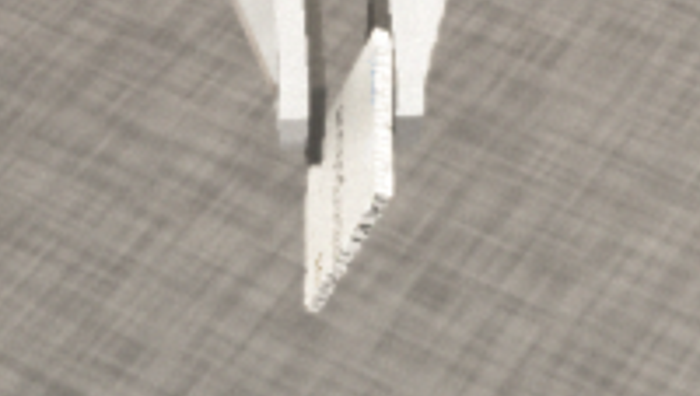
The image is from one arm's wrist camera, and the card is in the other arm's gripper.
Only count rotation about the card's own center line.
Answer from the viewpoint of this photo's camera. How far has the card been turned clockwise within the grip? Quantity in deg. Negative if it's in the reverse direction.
+21
